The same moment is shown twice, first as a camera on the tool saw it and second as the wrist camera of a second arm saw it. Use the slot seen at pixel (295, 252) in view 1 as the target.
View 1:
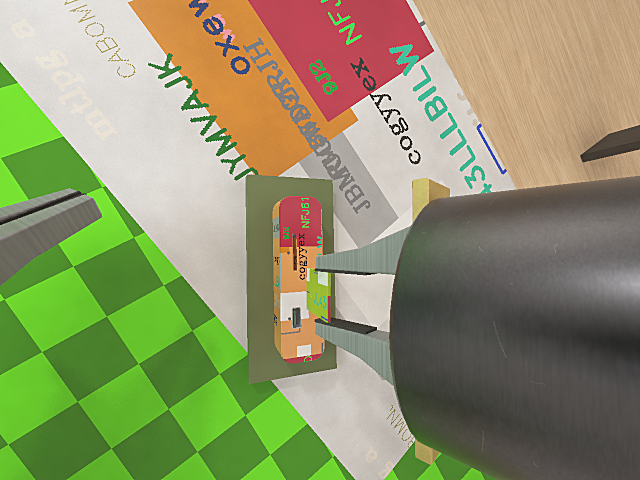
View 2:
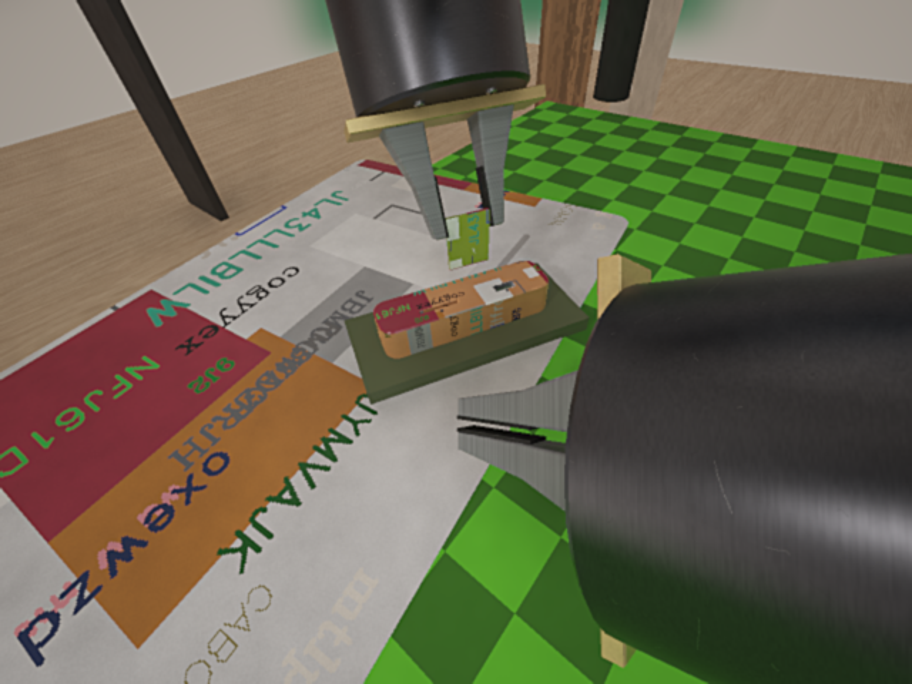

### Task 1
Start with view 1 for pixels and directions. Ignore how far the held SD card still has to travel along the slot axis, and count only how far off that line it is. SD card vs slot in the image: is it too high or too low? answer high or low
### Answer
low

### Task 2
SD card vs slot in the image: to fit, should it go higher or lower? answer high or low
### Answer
high

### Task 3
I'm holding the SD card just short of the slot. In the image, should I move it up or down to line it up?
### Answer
up

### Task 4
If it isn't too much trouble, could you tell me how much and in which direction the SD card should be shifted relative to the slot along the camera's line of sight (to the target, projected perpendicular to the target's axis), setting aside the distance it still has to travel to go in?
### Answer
6.3 mm toward the camera

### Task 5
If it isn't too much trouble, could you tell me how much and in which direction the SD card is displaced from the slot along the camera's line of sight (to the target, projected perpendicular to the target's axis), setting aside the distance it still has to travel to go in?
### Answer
6.3 mm away from the camera
